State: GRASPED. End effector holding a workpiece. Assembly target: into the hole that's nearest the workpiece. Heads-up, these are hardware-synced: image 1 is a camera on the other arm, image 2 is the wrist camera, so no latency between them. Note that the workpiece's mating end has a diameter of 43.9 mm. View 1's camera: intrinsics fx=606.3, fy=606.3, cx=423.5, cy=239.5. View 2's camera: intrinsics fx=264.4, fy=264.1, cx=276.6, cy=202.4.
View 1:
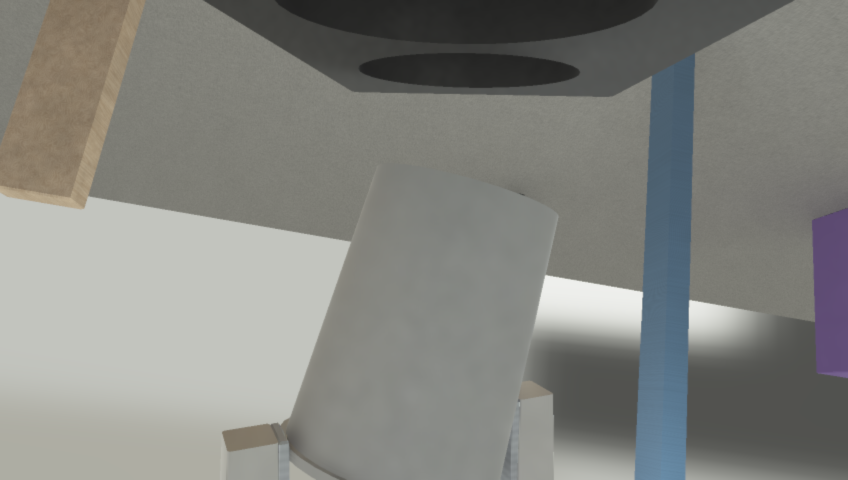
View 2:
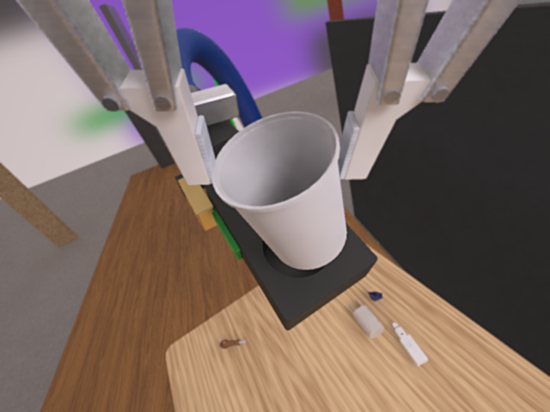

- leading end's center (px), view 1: x=466, y=193
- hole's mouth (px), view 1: x=467, y=73
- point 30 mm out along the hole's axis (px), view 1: x=462, y=211
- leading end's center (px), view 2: x=308, y=233
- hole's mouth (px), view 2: x=297, y=243
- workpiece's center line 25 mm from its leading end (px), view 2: x=297, y=209
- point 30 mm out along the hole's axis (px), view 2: x=299, y=220
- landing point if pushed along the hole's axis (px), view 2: x=304, y=252
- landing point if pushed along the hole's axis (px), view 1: x=470, y=79

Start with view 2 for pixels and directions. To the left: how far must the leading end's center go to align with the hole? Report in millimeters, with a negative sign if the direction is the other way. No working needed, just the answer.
6

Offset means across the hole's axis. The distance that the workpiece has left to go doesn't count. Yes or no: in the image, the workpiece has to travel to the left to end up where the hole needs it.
Yes

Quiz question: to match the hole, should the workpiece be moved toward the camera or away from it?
Away from it

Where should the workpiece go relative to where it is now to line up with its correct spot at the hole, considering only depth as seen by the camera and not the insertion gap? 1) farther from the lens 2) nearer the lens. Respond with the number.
1

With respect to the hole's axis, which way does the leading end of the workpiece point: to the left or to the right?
right

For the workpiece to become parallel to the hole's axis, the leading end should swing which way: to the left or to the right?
left
